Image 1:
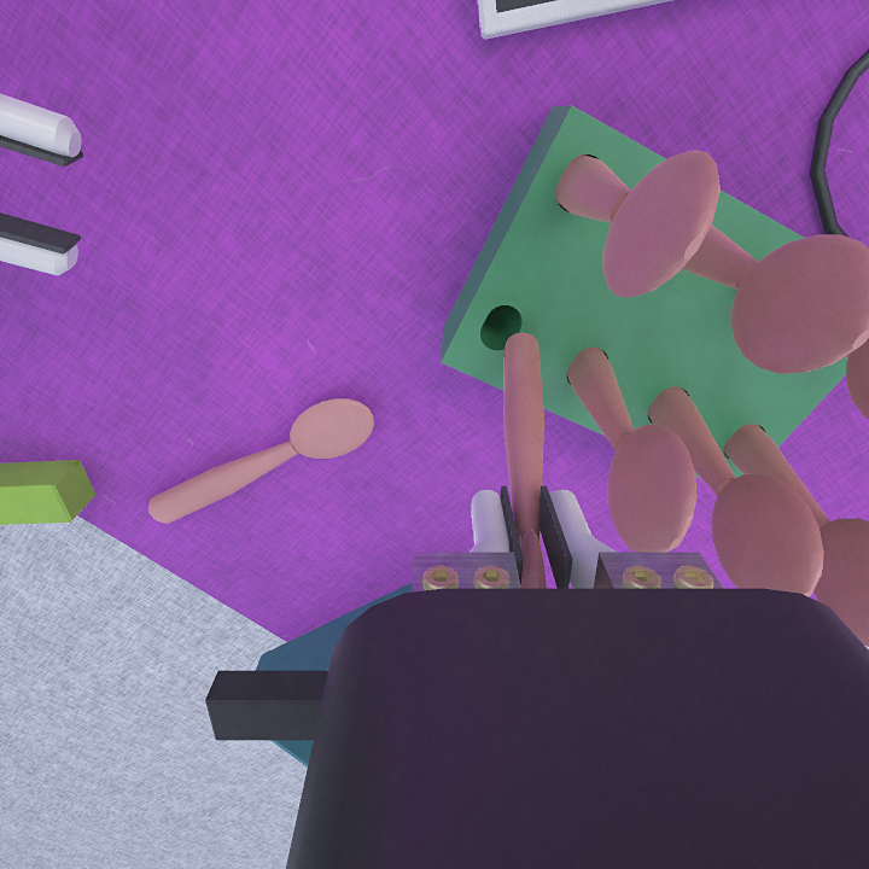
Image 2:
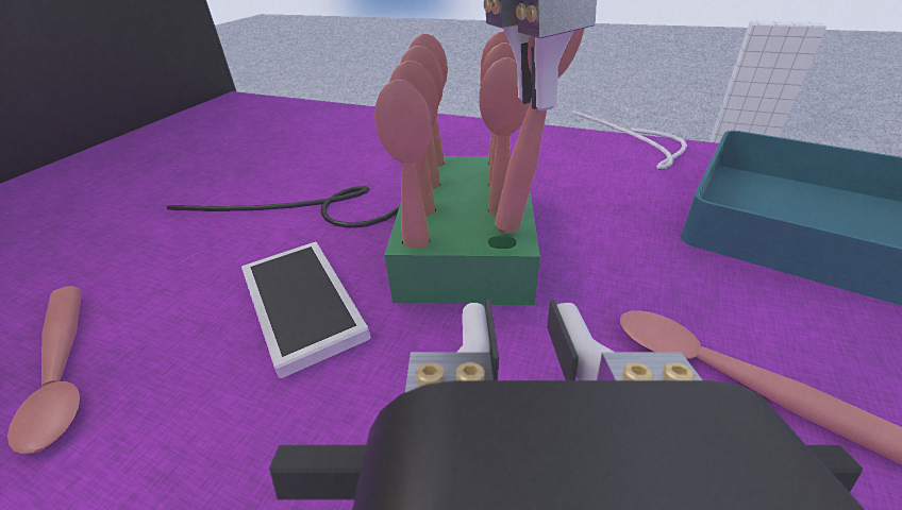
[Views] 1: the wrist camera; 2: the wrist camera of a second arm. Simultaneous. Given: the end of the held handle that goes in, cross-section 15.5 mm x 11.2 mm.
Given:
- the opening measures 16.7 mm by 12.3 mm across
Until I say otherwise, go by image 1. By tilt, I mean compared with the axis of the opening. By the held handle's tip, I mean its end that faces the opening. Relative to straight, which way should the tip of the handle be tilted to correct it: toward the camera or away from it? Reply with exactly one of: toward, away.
away

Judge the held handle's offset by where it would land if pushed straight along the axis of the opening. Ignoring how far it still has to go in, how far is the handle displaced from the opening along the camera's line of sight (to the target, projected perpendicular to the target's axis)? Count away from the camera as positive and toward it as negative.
+7.6 mm

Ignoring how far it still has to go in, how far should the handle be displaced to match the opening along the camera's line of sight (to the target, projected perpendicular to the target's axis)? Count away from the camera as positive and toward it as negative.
-7.6 mm

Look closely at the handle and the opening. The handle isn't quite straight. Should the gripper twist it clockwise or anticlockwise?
clockwise

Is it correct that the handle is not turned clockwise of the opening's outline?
Yes

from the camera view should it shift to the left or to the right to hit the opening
to the left

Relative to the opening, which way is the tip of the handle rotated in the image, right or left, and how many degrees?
Right, 6 degrees

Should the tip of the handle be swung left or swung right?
It should be swung left.
